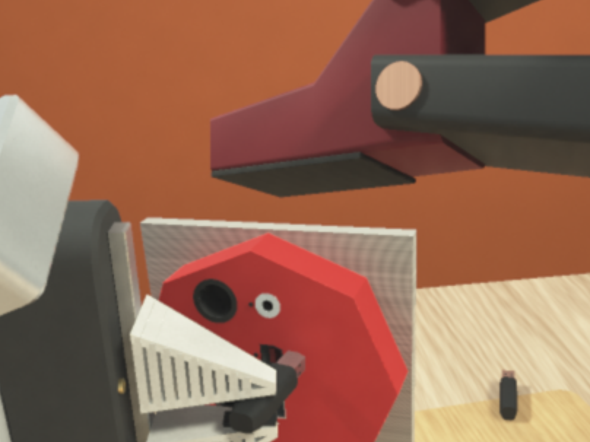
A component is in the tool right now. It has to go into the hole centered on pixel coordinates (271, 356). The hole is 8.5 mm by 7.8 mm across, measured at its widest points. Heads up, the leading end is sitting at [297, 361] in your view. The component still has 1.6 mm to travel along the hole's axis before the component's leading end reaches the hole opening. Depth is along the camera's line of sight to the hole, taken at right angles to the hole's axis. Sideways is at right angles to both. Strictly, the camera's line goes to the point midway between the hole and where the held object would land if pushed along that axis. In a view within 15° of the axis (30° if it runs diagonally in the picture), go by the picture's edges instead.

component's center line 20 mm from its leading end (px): [274, 385]
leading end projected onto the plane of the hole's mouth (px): [298, 359]
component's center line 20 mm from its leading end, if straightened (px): [279, 386]
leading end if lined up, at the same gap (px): [270, 358]

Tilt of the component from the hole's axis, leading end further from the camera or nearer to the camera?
nearer

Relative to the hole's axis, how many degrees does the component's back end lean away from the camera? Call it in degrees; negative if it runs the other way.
3.3

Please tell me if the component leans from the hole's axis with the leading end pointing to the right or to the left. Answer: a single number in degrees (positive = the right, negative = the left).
4.7

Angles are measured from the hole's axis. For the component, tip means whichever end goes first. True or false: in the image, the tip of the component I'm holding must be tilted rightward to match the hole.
False

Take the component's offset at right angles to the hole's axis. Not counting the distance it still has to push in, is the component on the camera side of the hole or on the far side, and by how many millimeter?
On the camera side, 6 mm.

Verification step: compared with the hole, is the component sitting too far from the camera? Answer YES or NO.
NO

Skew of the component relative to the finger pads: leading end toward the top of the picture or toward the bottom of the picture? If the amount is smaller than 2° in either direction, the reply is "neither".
neither
